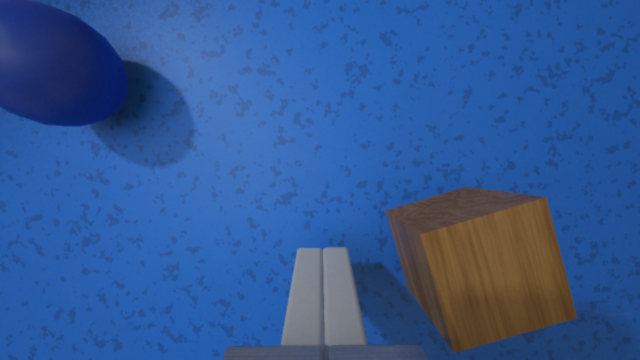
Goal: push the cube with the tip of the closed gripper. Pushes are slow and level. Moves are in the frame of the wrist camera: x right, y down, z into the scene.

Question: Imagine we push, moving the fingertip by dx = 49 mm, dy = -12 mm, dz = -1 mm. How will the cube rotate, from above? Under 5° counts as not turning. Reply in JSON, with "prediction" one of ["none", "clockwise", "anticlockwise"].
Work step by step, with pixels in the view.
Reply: The push goes from [322, 262] to [441, 235].
In the view, it goes mostly right.
The center of mass is at [461, 253].
The push's line passes above the center of mass.
Pushing right, above the center of mass, turns it clockwise.
Answer: {"prediction": "clockwise"}

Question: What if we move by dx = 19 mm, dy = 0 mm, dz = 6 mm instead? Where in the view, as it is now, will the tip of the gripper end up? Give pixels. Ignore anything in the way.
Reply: [364, 258]

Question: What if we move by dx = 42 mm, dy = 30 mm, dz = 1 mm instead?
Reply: [422, 331]

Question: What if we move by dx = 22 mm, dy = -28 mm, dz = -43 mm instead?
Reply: [418, 210]

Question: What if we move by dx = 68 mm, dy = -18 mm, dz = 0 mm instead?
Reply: [485, 220]
